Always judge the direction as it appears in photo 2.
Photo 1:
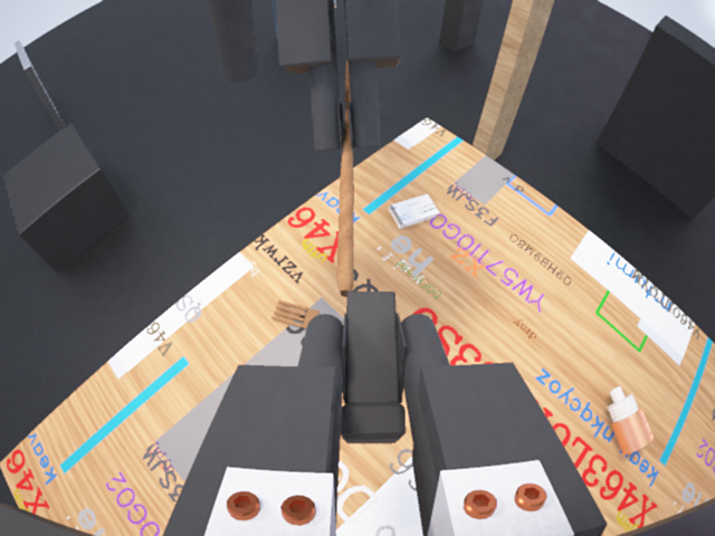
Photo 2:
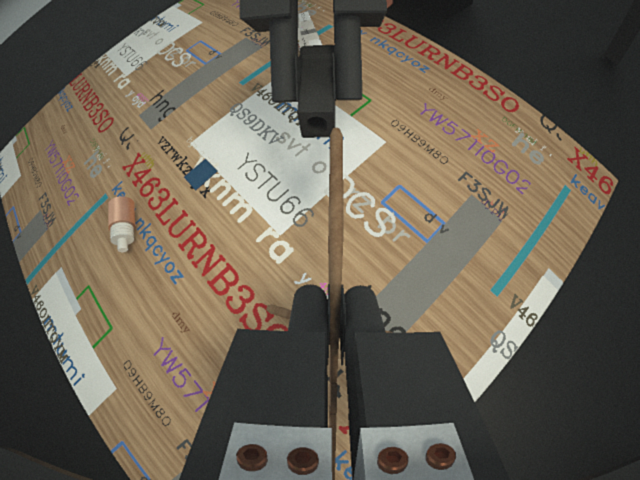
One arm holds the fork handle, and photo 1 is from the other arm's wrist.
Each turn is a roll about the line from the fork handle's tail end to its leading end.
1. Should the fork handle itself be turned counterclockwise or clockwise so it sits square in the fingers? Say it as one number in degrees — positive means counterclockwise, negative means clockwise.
0
